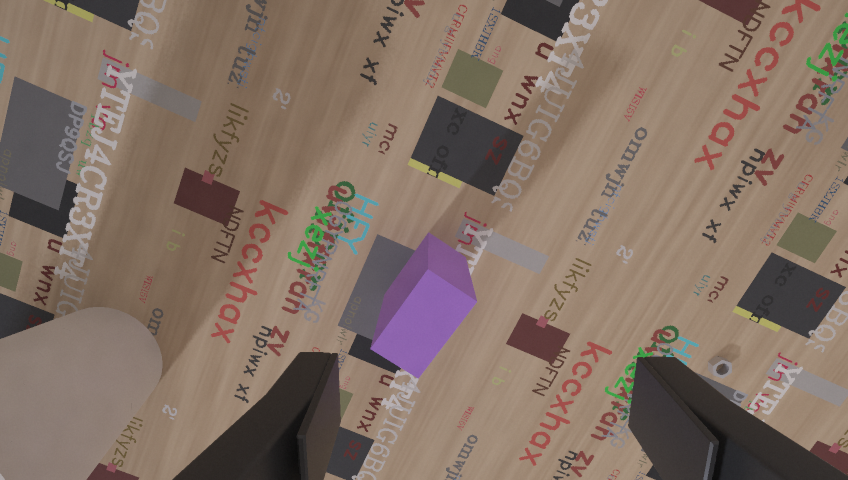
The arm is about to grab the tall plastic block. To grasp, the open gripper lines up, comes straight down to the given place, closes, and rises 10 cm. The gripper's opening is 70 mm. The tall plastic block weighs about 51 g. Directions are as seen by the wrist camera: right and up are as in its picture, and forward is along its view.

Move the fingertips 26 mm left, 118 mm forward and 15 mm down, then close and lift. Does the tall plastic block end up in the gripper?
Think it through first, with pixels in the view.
Open fingertips: (329, 342) and (472, 344)
Their height above the table: 19 mm
Way in: clear.
The fingers overlap it by 42 mm from their tips.
They meet a corner or a slope.
That's too steep for friction to hold.
Answer: No

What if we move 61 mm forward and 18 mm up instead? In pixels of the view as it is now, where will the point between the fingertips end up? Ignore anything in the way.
(463, 287)

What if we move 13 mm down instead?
(485, 443)

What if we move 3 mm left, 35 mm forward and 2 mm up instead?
(462, 348)

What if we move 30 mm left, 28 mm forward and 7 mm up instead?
(372, 335)

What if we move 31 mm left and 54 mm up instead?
(356, 166)

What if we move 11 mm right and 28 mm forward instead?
(511, 360)

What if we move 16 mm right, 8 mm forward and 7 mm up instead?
(541, 351)

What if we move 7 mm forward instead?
(481, 381)
